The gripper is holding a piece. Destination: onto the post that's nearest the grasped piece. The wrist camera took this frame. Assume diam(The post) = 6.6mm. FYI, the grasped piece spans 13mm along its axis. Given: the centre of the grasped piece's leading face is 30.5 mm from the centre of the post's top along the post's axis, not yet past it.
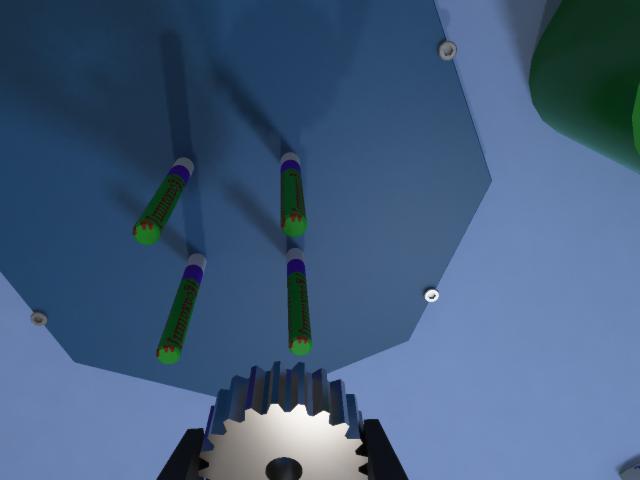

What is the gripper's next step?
Tilt the piece's tail end 2° to the right, pivoting on its leading end. Shift the piece 4 mm to the right and 1 mm further from the camera. Then slide it straight on.
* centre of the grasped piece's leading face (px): [285, 424]
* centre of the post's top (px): [300, 347]
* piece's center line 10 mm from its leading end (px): [284, 458]
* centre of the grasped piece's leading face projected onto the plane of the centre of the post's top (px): [284, 344]
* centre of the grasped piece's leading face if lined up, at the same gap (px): [305, 427]
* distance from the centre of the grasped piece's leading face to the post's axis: 4 mm
